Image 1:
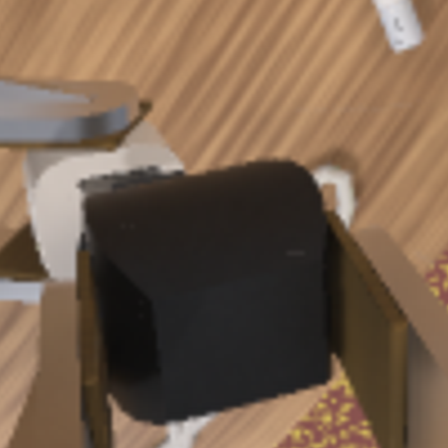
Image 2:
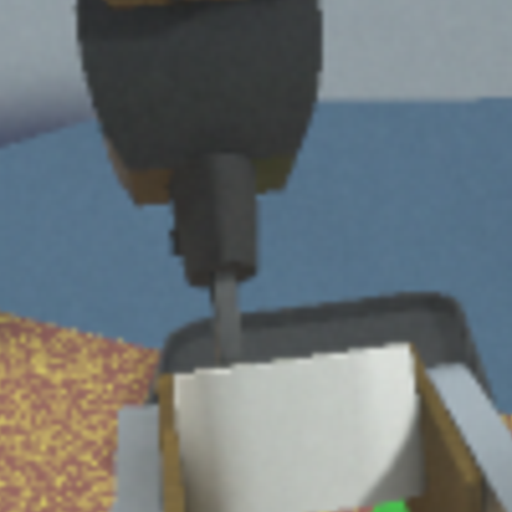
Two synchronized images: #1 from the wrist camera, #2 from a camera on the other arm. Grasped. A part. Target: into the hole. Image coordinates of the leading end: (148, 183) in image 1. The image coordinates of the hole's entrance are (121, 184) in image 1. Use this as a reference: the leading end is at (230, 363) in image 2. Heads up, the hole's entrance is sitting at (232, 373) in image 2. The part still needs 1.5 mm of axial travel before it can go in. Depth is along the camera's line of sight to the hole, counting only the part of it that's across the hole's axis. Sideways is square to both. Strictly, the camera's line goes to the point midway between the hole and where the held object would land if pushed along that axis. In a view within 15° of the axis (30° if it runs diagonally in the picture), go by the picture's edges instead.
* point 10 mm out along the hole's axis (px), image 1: (132, 205)
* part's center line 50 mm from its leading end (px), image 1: (223, 311)
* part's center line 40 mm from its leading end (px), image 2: (199, 67)
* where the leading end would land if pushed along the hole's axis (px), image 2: (231, 375)
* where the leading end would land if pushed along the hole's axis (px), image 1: (146, 180)
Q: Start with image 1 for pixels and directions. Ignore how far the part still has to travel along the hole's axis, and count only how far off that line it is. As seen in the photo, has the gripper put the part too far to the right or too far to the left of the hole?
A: It has put it too far to the right.
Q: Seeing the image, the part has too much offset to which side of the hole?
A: The right
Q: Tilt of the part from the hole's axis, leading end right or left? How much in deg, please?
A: right, 1°
